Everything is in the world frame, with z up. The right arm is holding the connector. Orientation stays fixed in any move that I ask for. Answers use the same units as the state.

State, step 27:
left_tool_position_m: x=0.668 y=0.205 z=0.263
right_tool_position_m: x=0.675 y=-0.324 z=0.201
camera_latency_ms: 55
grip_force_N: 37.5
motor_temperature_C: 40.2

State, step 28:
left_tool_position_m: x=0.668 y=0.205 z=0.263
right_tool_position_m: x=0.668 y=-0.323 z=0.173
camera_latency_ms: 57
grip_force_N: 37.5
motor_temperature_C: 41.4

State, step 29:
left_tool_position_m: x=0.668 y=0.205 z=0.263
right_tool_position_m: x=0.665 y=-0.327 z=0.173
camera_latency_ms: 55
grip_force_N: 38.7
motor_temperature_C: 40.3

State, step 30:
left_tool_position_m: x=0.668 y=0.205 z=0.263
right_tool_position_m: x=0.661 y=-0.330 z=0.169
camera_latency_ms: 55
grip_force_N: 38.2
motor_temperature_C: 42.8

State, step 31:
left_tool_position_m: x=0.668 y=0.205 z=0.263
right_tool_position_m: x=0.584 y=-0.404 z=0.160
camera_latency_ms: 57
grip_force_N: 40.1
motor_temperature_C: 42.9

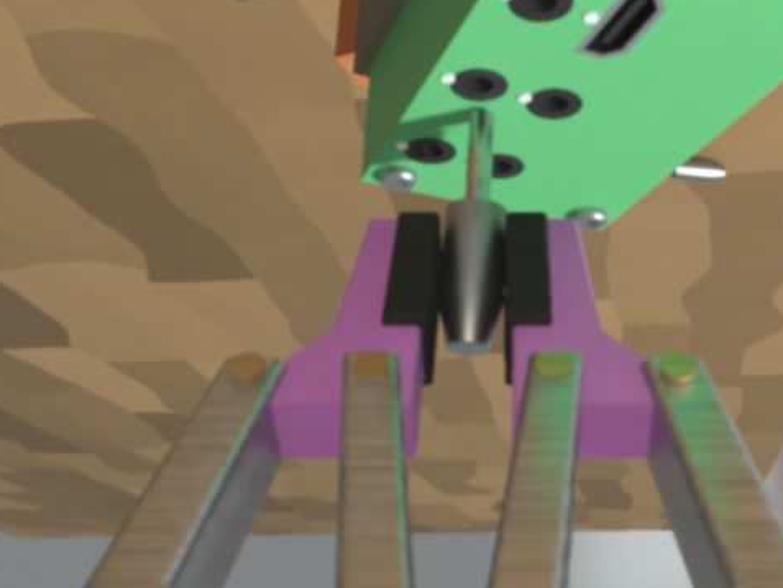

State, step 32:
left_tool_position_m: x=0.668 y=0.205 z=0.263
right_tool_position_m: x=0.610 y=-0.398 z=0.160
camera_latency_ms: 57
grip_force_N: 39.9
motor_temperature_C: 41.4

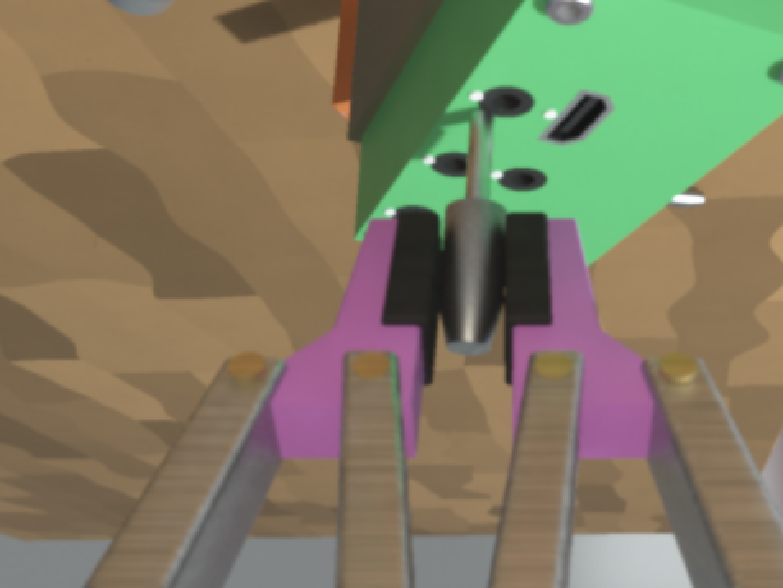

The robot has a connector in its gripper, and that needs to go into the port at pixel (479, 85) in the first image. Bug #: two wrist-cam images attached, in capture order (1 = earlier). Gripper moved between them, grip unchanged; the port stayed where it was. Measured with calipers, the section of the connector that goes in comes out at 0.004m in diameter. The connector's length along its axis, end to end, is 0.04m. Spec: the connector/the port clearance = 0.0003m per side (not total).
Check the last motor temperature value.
41.4 C

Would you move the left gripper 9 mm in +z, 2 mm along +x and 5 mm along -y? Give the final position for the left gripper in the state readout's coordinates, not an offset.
x=0.670 y=0.200 z=0.272
